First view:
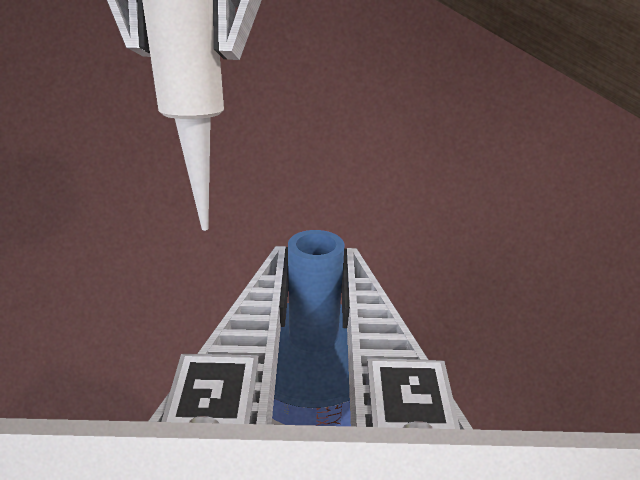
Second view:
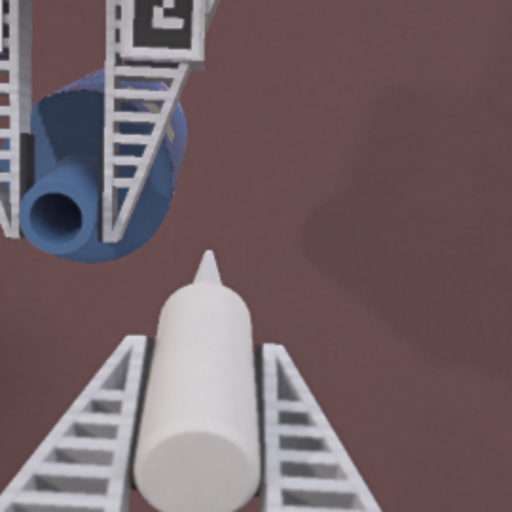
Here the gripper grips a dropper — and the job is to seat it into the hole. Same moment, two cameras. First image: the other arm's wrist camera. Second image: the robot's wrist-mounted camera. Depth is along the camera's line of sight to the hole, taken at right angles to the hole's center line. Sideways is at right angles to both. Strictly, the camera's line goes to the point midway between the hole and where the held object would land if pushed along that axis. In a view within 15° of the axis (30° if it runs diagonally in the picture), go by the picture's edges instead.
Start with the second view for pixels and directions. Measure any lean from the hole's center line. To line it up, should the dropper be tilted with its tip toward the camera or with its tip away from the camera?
Tilt it 4° with its tip away from the camera.
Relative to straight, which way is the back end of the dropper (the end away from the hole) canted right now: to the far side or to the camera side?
Far side
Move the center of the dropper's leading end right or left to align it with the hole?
left
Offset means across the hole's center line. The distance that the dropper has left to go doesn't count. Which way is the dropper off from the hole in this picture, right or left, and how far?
Right, 32.0 mm
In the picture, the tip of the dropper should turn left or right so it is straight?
right
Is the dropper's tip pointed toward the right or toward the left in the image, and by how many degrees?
Toward the left, 2°
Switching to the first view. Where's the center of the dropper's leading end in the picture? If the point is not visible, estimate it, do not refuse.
(205, 229)
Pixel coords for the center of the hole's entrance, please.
(316, 243)
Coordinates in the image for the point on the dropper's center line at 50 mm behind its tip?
(183, 34)
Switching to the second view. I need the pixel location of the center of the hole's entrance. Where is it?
(56, 218)
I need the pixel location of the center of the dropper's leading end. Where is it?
(208, 254)
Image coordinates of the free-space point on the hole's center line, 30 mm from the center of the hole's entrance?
(21, 263)
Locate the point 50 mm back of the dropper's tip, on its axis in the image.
(202, 374)
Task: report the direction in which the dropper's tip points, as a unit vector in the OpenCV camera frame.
[0.00, -0.42, 0.91]
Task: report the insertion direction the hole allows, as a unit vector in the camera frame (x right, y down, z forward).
[0.00, -0.36, 0.93]
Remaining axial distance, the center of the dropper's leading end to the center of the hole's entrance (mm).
0.2 mm
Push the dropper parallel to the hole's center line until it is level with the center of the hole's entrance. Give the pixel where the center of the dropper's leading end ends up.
(208, 253)
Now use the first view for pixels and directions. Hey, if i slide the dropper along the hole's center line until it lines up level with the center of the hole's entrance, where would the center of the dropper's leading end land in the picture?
(205, 229)
